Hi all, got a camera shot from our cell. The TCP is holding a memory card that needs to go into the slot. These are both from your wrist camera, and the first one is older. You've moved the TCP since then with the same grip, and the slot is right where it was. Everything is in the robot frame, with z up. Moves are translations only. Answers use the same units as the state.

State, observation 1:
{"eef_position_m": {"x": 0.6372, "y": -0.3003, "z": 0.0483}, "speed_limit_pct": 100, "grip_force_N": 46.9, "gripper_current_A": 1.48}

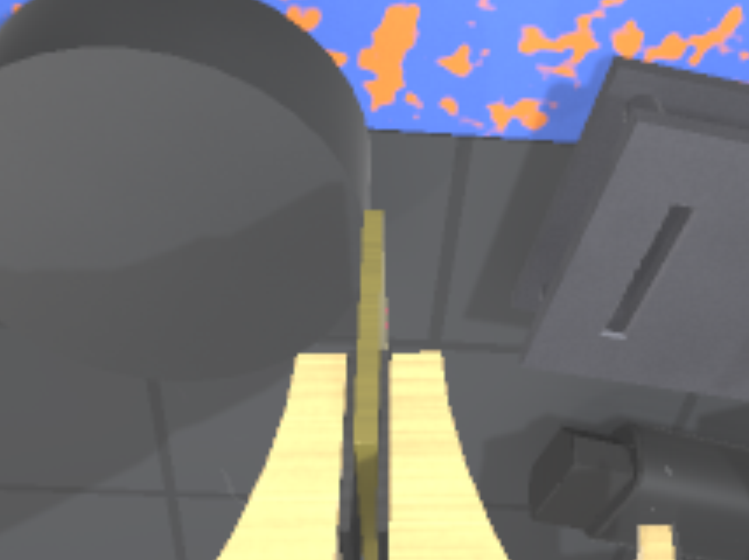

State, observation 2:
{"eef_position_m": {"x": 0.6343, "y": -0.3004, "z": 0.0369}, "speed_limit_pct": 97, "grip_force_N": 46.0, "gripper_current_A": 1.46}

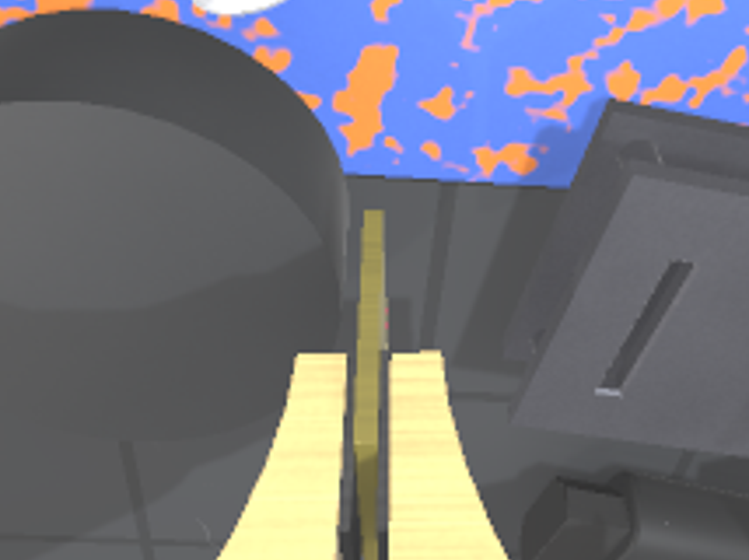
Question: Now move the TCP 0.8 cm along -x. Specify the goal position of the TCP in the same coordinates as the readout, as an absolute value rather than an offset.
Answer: {"x": 0.6263, "y": -0.3004, "z": 0.0369}

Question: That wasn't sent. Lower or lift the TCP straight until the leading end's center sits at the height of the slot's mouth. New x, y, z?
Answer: {"x": 0.6343, "y": -0.3004, "z": 0.0356}
